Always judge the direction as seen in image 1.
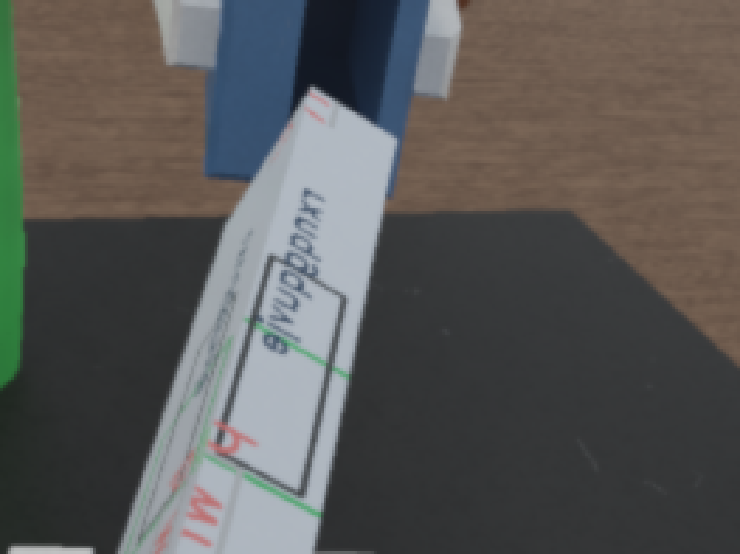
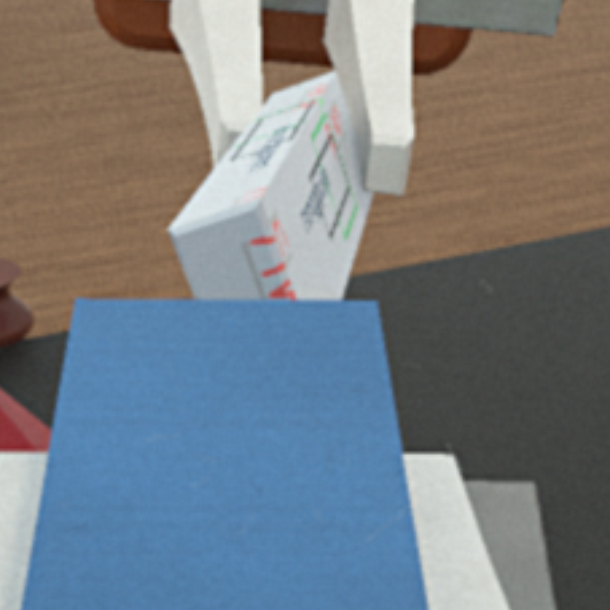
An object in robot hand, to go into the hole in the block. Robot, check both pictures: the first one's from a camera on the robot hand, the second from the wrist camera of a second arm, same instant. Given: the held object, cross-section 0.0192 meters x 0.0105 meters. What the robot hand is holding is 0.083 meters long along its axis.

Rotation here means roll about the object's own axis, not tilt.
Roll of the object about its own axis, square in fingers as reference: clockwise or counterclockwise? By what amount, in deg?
clockwise, 26 deg
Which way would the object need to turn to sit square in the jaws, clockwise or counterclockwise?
counterclockwise
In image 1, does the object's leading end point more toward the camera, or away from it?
away
